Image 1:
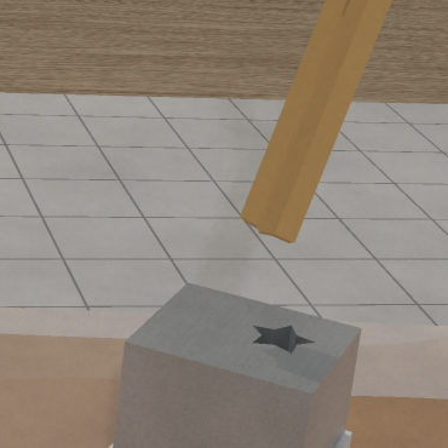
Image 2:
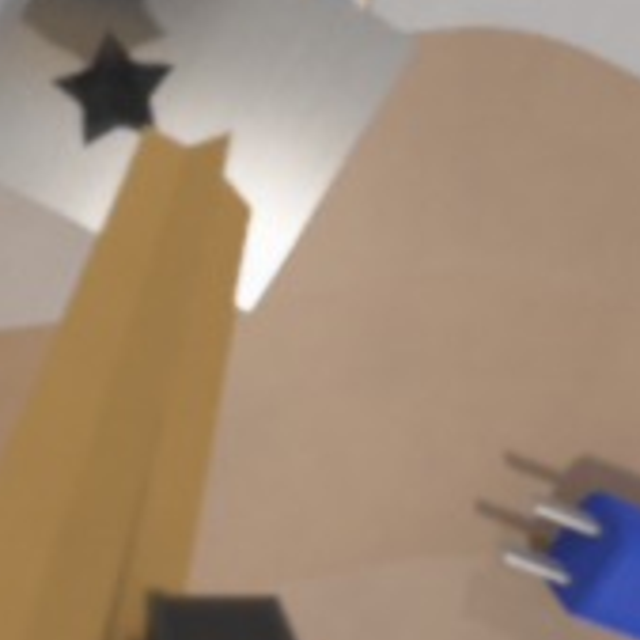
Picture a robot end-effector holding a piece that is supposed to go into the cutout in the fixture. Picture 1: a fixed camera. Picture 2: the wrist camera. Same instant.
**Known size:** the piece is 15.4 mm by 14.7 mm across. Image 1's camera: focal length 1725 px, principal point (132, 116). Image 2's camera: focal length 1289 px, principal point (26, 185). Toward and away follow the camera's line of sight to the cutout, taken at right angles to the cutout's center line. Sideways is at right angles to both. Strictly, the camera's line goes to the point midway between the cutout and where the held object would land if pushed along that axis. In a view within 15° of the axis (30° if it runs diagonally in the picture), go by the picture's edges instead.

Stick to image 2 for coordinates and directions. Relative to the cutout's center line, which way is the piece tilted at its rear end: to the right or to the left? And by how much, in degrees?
left, 16 degrees
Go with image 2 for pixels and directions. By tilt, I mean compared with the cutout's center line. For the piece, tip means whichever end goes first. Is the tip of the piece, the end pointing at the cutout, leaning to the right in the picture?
Yes
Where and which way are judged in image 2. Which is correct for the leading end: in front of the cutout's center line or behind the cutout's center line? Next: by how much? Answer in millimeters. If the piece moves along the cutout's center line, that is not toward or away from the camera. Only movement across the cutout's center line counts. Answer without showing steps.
behind, 5.7 mm
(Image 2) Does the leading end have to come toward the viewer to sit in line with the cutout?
yes
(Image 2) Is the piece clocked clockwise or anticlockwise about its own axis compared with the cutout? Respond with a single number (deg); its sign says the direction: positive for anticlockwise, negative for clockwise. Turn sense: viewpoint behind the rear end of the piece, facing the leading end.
29
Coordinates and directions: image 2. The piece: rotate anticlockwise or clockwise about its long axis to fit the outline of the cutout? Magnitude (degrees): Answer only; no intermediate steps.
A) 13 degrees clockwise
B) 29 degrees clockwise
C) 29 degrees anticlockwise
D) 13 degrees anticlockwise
B
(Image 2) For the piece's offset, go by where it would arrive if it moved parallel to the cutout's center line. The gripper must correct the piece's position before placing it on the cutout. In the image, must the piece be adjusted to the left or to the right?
To the left
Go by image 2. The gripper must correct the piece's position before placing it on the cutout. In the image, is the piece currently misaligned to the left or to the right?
To the right
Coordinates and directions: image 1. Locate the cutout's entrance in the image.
(280, 337)
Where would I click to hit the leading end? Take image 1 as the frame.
(269, 231)
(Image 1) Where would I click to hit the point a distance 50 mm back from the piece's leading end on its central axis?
(346, 40)
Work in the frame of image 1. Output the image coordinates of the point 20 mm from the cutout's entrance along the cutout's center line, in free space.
(291, 263)
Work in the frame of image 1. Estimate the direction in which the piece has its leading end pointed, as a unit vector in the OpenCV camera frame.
[-0.35, 0.92, 0.17]
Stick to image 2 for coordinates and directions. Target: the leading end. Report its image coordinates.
(187, 179)
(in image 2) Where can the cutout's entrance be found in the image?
(115, 92)
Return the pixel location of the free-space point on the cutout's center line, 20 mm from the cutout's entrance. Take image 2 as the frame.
(132, 133)
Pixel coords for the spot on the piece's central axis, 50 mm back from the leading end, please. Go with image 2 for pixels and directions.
(109, 426)
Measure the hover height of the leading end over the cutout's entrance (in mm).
26.3 mm
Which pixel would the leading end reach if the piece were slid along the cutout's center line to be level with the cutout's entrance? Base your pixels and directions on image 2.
(157, 119)
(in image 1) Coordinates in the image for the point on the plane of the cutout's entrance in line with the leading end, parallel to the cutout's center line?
(256, 330)
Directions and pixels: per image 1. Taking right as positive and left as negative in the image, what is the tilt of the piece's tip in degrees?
-13°
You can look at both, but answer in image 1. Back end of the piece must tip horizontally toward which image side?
Left
